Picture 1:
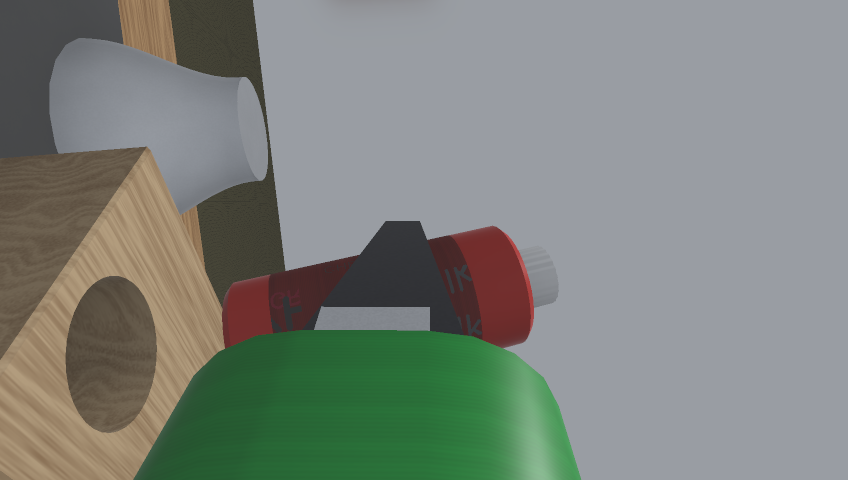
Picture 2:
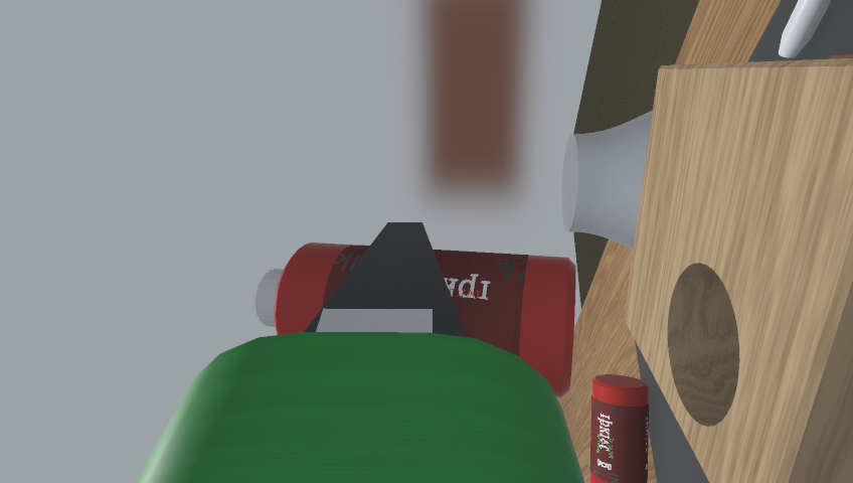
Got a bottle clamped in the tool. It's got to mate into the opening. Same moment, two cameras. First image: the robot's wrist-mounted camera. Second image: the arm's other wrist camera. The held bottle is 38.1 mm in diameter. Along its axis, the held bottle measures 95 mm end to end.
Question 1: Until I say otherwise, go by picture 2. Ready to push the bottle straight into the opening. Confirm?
Not yet. Swing the bottle's rear end 3° toward the bottom of the picture and 8° toward the viewer, pivoting on its leading end. Shift the bottle 2.3 mm toward the bottom of the picture and 2.6 mm away from the viewer. Then slide it straight in.
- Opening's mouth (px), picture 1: (118, 351)
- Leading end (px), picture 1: (241, 348)
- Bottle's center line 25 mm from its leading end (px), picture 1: (328, 326)
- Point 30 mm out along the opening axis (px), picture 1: (228, 339)
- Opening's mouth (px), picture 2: (697, 341)
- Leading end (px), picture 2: (572, 326)
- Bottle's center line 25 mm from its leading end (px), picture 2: (481, 317)
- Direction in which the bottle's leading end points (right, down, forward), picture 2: [0.96, 0.05, -0.28]
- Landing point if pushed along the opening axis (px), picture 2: (701, 333)
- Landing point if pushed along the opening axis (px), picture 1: (122, 361)
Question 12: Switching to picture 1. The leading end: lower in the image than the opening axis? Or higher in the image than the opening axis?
Lower
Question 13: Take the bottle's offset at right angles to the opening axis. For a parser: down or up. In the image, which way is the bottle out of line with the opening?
down
